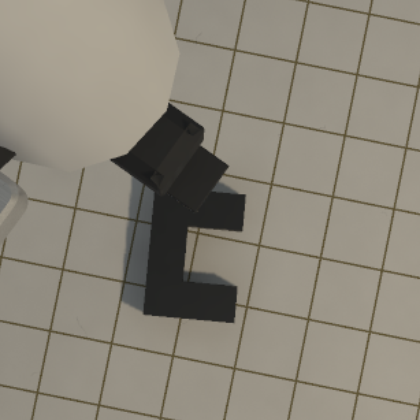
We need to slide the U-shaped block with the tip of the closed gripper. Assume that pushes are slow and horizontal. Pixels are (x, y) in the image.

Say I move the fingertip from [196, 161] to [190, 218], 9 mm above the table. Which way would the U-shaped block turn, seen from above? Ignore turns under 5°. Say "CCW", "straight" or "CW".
straight
